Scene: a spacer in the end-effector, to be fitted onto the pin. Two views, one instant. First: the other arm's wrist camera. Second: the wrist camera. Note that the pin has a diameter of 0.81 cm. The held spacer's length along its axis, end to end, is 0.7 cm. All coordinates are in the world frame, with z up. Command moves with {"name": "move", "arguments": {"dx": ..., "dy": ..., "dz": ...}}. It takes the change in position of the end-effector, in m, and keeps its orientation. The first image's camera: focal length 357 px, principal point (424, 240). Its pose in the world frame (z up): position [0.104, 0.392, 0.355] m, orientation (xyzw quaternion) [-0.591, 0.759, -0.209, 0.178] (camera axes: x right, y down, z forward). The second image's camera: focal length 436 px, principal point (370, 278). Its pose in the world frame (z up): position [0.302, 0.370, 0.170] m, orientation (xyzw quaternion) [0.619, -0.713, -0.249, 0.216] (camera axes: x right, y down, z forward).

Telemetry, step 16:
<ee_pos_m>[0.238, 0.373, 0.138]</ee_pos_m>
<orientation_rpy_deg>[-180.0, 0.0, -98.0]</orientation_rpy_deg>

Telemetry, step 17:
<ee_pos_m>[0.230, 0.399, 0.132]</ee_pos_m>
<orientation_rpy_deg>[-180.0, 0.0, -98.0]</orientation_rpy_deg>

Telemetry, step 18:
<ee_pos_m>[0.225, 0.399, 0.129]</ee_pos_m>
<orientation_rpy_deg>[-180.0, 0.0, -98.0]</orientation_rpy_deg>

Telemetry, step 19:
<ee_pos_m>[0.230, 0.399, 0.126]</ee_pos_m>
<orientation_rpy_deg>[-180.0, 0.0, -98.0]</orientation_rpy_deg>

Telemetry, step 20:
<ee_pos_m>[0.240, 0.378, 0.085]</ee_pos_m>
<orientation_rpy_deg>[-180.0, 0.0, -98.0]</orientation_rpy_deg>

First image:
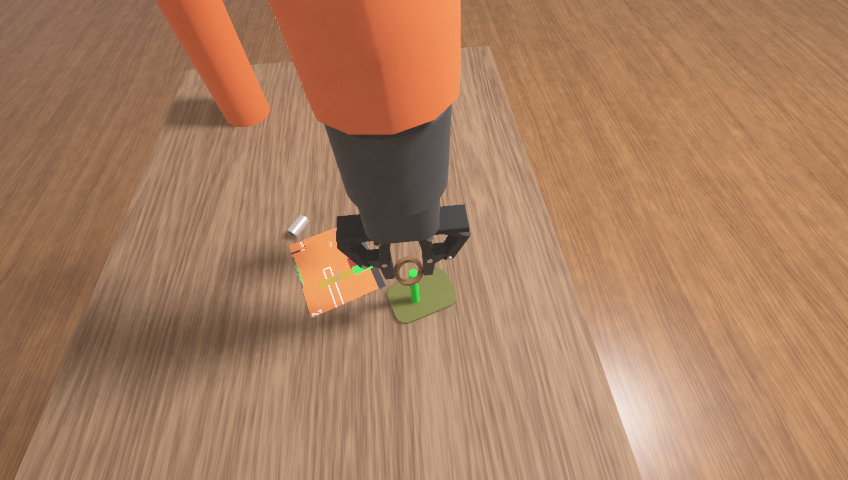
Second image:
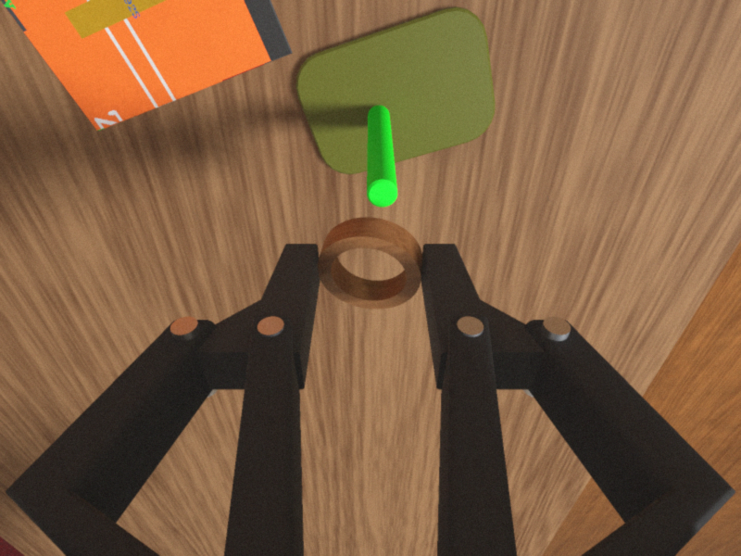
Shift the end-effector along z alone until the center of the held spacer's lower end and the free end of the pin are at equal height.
{"name": "move", "arguments": {"dx": 0.000, "dy": 0.000, "dz": -0.017}}

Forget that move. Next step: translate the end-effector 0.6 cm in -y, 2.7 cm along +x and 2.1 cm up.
{"name": "move", "arguments": {"dx": 0.027, "dy": -0.006, "dz": 0.021}}

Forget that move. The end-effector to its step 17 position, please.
{"name": "move", "arguments": {"dx": -0.010, "dy": 0.021, "dz": 0.047}}
